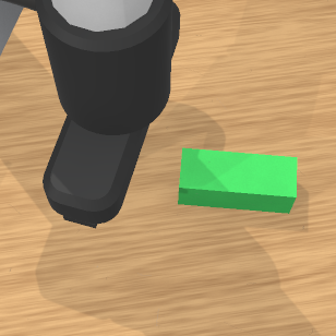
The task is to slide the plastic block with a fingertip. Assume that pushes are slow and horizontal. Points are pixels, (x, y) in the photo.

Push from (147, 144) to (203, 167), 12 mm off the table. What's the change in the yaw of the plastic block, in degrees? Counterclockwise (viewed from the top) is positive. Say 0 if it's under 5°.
0
